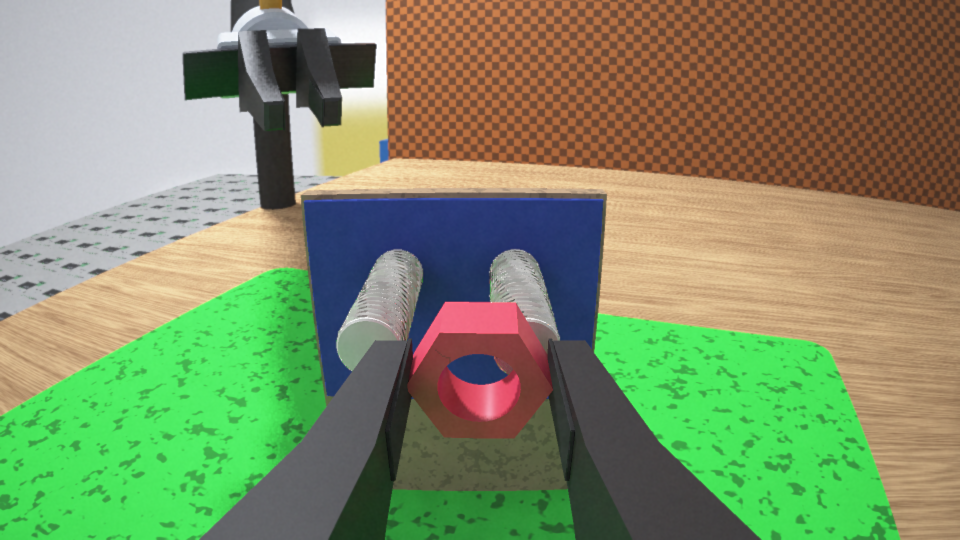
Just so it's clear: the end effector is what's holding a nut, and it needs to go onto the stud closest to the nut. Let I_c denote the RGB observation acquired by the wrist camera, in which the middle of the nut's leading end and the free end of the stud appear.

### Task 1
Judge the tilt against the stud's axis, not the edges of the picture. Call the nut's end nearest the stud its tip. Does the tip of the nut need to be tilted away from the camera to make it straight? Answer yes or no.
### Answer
yes

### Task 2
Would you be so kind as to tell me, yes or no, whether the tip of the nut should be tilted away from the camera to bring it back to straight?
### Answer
Yes

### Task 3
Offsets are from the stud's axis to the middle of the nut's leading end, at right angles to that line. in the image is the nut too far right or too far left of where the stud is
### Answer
too far left

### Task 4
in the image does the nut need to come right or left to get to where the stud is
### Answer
right

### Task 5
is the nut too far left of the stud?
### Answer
yes

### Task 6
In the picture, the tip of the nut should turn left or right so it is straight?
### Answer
left

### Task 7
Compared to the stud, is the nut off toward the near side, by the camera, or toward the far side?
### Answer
Toward the near side, 1 mm.

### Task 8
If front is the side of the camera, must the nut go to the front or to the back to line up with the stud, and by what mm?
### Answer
To the back, 1 mm.
